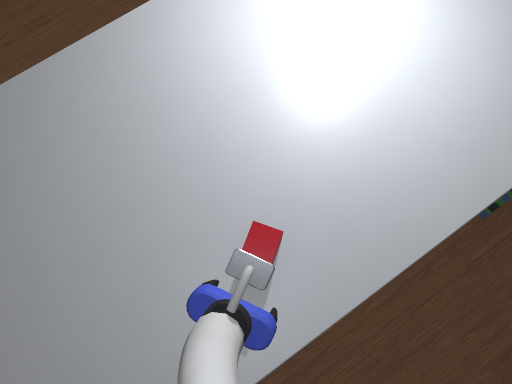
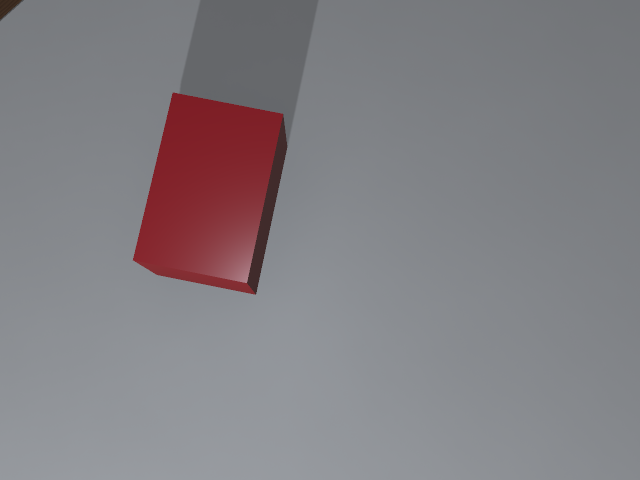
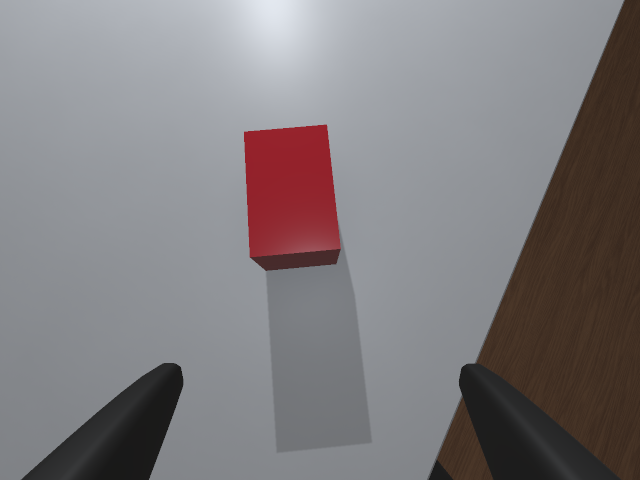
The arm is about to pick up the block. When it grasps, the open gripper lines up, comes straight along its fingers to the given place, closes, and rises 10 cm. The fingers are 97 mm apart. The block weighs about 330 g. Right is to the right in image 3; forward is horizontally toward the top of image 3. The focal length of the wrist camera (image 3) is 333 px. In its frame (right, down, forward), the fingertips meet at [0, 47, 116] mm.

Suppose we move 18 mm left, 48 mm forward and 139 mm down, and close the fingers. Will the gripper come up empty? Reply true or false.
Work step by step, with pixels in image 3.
Open fingertips: [236, 279] and [359, 279]
Their height above the table: 20 mm
Way in: clear.
Between the pads: nothing. They close 7 mm to the side of it.
Answer: true

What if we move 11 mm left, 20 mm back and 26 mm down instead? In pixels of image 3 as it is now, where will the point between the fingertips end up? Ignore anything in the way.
[293, 414]

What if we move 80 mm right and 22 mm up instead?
[602, 388]
